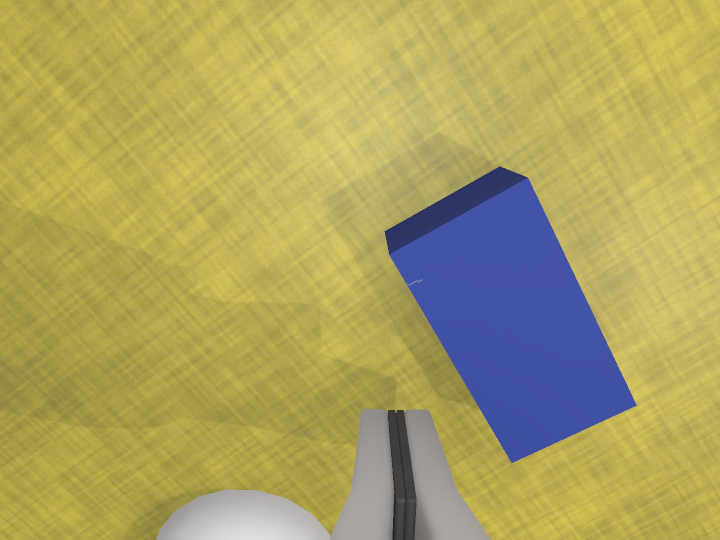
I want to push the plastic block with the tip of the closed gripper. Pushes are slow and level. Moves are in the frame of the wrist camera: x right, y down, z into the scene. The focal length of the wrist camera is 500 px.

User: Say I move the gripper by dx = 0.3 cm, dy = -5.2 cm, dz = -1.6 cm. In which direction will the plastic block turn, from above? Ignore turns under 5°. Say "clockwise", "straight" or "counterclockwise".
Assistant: clockwise

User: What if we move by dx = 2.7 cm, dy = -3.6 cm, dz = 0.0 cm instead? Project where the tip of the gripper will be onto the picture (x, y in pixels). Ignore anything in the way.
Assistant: (494, 308)

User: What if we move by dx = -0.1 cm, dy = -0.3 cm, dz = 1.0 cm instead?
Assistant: (389, 423)

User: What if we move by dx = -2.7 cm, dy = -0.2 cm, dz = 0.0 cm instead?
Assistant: (294, 437)

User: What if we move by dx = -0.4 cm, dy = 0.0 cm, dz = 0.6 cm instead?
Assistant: (378, 437)
